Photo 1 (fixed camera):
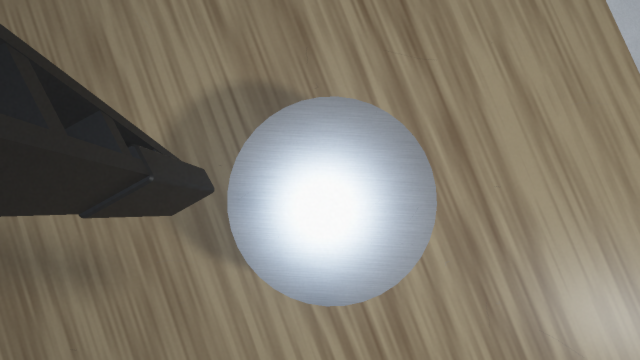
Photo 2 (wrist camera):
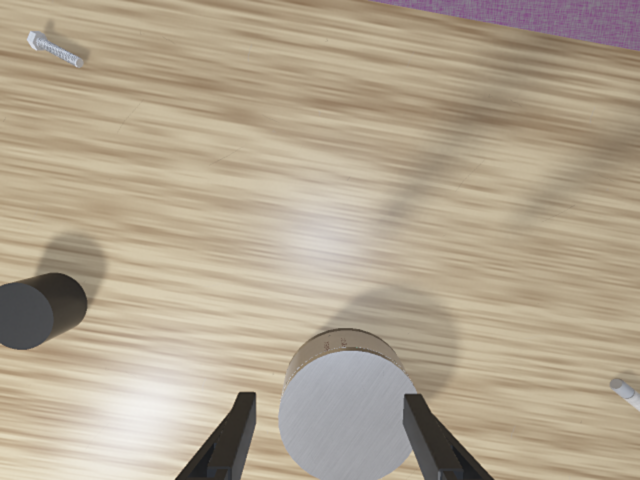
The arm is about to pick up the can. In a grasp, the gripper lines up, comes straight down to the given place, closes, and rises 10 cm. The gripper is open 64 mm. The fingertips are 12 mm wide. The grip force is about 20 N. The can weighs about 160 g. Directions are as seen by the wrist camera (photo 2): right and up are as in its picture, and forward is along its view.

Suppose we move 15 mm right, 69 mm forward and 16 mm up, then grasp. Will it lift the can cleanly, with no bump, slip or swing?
No.

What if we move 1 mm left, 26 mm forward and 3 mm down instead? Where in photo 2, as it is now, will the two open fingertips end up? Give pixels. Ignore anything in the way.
[264, 388] and [387, 389]

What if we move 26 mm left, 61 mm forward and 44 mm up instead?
[234, 286] and [336, 288]
